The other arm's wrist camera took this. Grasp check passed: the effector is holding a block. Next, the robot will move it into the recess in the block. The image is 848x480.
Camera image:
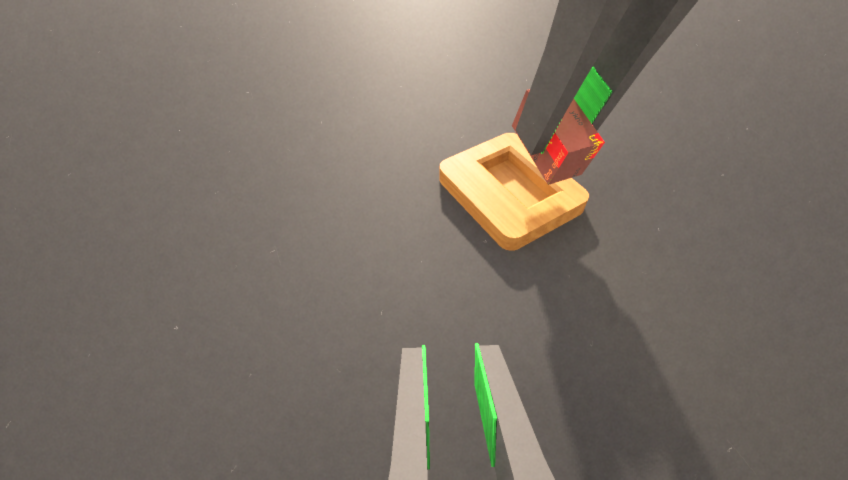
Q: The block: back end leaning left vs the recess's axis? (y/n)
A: No
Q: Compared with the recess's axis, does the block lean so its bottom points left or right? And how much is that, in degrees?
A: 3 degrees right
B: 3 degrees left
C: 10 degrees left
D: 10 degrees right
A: C
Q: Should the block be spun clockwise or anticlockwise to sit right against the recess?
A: anticlockwise
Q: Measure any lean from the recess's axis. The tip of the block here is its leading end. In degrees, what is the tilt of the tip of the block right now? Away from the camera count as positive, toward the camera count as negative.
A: +9°
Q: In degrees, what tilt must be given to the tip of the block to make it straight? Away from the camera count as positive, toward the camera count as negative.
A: -9°
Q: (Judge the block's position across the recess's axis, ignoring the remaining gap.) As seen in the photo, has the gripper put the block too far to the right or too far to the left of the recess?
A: It has put it too far to the right.
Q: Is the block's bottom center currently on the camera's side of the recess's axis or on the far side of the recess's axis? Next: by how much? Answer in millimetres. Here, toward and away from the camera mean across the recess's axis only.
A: Far side, 5.6 mm
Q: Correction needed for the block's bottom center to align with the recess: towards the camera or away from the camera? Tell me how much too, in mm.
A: Towards, 5.6 mm
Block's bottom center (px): [545, 149]
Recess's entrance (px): [518, 175]
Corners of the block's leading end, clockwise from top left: [511, 125], [543, 117], [581, 174], [547, 185]
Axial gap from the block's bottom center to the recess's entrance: 17.1 mm
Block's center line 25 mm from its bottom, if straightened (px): [555, 111]
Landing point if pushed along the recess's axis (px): [539, 172]
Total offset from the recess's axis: 13.0 mm
